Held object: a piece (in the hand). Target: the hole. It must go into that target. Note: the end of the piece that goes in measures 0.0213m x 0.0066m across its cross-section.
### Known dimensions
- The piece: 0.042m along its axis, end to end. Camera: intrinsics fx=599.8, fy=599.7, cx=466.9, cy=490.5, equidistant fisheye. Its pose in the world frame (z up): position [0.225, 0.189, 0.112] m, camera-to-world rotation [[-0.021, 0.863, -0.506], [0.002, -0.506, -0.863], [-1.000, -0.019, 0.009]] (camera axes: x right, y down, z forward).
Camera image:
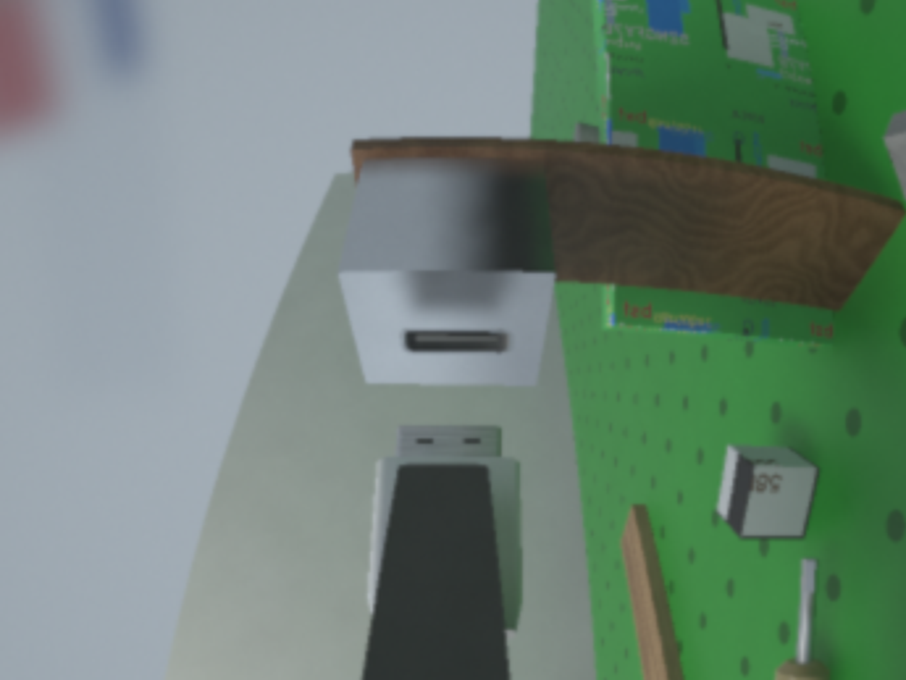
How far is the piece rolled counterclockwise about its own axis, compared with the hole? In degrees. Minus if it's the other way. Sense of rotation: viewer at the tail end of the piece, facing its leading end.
0

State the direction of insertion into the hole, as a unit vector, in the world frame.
[-0.99, 0.12, 0.00]
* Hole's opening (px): (456, 341)

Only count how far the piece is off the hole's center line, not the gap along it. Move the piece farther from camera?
No

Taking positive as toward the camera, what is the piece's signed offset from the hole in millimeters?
-8 mm

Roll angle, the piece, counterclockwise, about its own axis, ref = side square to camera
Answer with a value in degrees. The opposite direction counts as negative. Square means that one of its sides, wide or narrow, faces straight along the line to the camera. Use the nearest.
2
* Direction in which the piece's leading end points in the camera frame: [0.01, -0.92, 0.40]
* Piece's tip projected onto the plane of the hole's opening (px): (452, 363)

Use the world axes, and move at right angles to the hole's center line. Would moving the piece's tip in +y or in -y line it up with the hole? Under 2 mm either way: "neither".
+y
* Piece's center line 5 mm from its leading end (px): (448, 453)
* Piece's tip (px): (449, 432)
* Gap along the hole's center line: 18 mm

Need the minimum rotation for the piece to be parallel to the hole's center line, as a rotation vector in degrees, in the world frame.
[0, -1, 0]
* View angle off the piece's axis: 61°
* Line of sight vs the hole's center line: 52°
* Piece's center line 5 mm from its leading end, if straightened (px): (448, 454)
